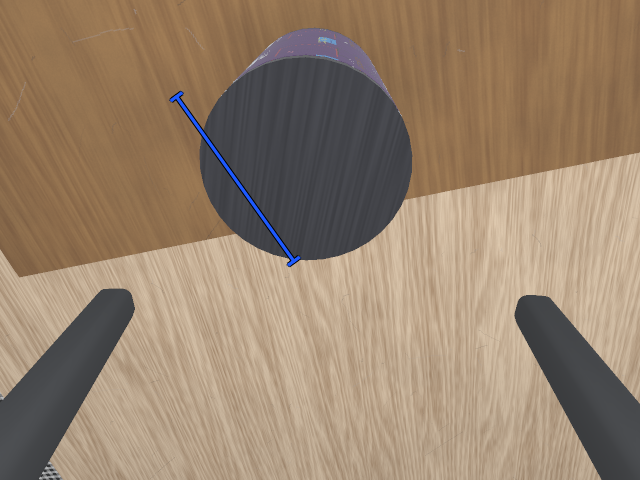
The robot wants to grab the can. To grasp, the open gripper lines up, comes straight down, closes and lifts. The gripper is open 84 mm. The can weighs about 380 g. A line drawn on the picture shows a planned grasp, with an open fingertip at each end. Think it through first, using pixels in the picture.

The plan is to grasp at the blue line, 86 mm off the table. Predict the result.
Open fingertips: (176, 96) and (293, 261)
Way in: clear.
The fingers overlap it by 24 mm from their tips.
They meet a corner or a slope.
That's too steep for friction to hold.
Answer: It slips out as the fingers close.
